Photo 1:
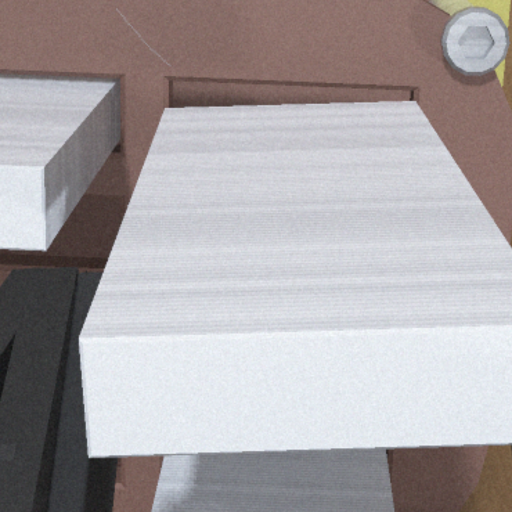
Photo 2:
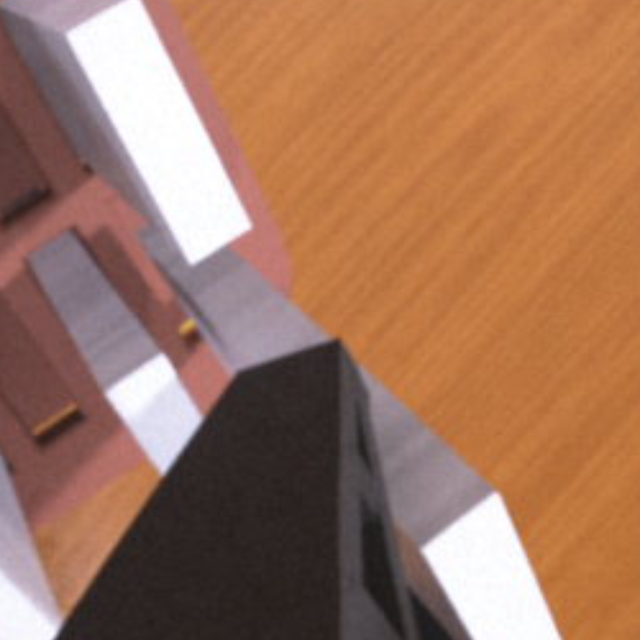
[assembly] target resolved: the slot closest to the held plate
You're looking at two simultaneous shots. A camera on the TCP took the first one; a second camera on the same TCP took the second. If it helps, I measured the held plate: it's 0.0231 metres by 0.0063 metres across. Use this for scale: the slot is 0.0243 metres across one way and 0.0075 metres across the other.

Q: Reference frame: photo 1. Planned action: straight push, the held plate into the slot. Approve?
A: Not yet. Roll the held plate 4° clockwise, as seen from its rear end. Then slide it straight in.
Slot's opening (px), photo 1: (290, 124)
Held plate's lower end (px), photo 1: (291, 137)
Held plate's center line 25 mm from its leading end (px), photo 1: (299, 204)
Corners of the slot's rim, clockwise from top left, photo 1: (168, 81), (414, 91), (409, 165), (167, 156)
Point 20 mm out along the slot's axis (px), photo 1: (287, 168)
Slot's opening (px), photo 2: (175, 265)
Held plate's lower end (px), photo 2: (201, 288)
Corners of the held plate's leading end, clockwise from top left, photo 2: (132, 232), (177, 201), (262, 338), (223, 367)
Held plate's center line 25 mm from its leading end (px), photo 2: (288, 380)
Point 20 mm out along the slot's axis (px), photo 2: (231, 323)
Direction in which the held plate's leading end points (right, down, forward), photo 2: [-0.48, -0.55, 0.68]
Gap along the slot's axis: 8.9 mm
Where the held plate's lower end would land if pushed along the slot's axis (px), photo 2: (178, 265)
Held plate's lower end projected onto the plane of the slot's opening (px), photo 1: (291, 120)

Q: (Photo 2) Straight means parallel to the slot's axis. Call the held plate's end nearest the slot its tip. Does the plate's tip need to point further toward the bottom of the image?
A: Yes

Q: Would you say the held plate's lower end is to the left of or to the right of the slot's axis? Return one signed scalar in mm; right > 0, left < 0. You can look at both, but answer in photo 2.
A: 0.4
